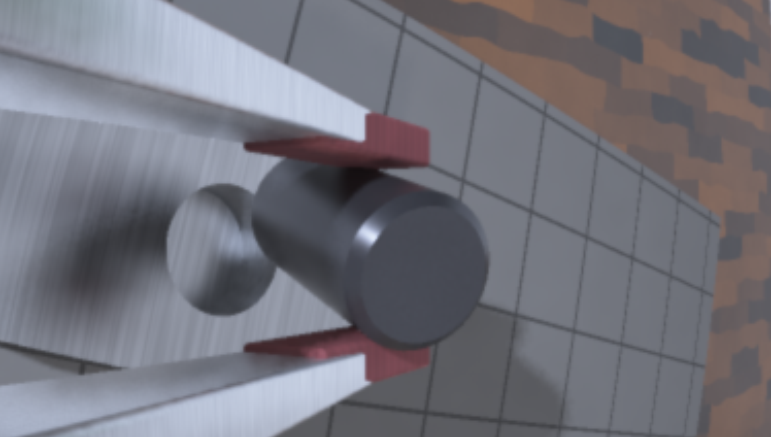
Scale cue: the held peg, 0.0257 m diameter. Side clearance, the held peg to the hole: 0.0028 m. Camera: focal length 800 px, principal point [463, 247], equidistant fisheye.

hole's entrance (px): [225, 249]
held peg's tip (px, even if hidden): [307, 210]
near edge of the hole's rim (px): [166, 252]
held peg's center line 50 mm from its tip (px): [422, 274]
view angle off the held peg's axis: 24°
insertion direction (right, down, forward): [-0.75, 0.00, 0.67]
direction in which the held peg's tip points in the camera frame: [-0.52, -0.23, 0.82]
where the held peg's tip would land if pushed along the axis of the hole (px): [232, 215]
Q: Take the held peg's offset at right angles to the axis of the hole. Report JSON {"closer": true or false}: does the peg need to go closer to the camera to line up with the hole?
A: {"closer": true}
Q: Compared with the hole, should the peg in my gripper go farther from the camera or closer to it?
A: It should go closer to the camera.
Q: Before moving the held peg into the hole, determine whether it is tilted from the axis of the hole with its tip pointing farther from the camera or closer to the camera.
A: farther
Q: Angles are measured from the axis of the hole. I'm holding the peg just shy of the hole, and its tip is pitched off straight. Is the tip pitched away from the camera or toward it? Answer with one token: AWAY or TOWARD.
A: AWAY
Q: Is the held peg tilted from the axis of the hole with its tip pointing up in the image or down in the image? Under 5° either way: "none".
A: up
